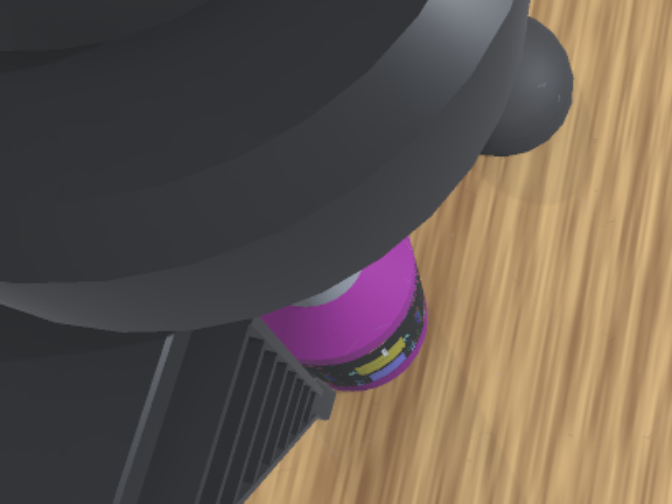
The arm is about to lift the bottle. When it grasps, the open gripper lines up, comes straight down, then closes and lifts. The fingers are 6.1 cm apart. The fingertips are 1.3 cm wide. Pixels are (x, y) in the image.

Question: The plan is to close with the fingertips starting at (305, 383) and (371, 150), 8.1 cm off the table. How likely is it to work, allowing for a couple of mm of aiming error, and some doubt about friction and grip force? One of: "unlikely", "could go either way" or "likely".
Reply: likely
